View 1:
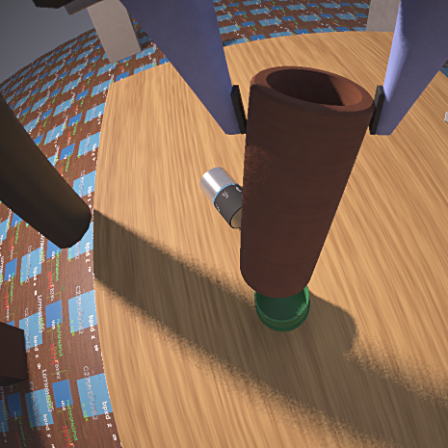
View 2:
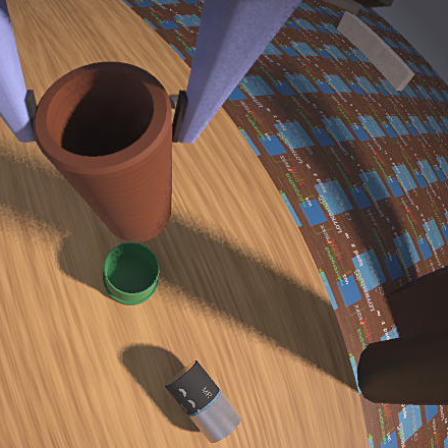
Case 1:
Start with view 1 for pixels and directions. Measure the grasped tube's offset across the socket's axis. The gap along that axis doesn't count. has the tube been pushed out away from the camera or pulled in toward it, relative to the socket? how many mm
pulled in toward the camera, 9 mm
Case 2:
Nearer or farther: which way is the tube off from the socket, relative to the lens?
Nearer
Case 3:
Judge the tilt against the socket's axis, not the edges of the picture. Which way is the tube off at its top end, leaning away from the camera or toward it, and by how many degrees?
Away from the camera, 11°
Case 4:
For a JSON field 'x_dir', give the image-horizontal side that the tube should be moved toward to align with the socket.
right
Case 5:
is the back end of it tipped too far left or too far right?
right
